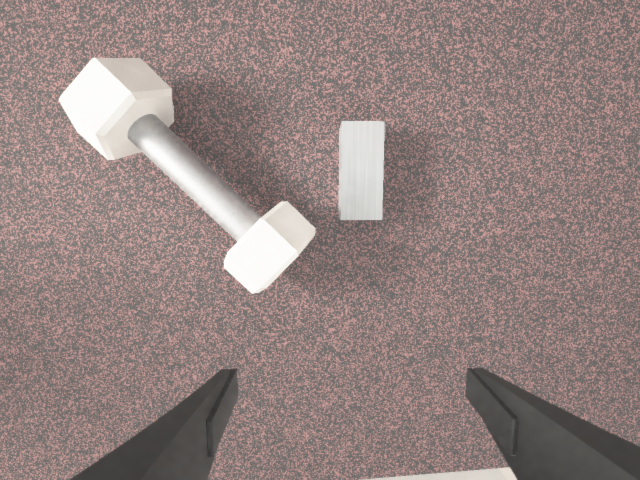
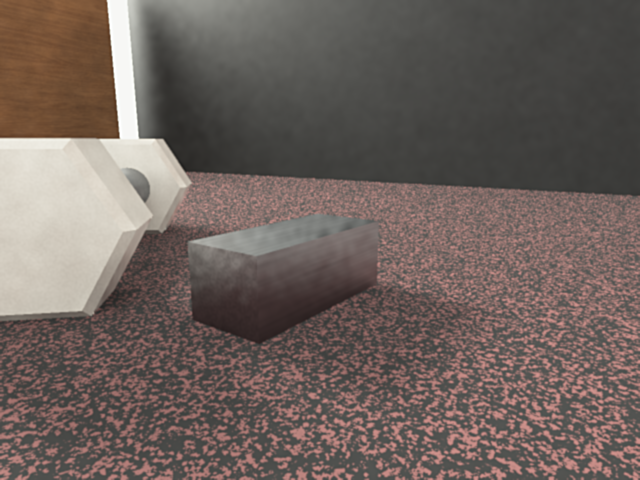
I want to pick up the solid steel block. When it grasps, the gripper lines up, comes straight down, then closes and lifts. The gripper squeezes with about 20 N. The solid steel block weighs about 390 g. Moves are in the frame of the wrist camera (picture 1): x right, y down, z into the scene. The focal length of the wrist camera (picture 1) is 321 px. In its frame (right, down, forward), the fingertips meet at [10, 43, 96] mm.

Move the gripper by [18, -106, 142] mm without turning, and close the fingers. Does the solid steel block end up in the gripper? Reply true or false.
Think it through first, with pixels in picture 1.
Open fingertips: [311, 154] and [402, 154]
Their height above the table: 8 mm
Way in: clear.
The fingers overlap it by 17 mm from their tips.
Width at the pads: 28 mm
Once gripped, the pads press on it head-on.
Weight: about 390 g
Center of mass: [359, 173], 14 mm horizontally from the middle of where it's gripped
The pads can hold that.
Answer: true
